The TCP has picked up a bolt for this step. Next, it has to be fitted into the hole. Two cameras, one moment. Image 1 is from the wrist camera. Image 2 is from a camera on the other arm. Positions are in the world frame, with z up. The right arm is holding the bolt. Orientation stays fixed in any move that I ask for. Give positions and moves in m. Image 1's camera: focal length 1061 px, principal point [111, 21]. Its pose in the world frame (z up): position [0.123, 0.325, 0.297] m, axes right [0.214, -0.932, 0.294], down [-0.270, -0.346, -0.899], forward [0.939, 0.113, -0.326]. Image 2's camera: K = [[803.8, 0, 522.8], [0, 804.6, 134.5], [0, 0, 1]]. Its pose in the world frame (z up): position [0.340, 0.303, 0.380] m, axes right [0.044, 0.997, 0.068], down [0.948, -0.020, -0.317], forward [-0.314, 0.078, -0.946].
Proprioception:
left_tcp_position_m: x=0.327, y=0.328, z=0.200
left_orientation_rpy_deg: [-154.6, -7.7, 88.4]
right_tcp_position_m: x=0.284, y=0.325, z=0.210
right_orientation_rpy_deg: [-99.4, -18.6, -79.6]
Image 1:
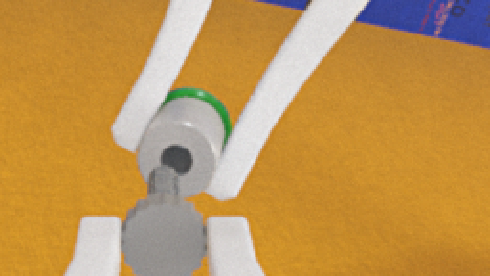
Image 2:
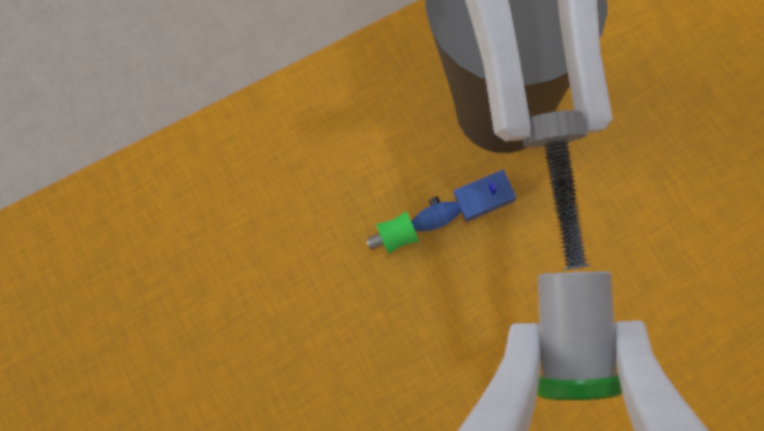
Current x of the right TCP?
0.284
